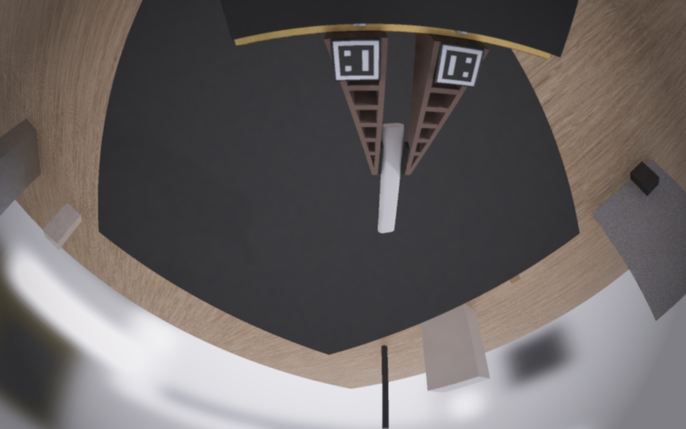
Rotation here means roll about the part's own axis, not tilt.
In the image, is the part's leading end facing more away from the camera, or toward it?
Away
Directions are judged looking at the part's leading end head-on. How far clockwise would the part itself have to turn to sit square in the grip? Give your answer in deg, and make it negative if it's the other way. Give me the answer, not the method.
-12
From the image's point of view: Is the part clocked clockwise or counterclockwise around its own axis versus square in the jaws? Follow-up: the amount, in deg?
12° counterclockwise
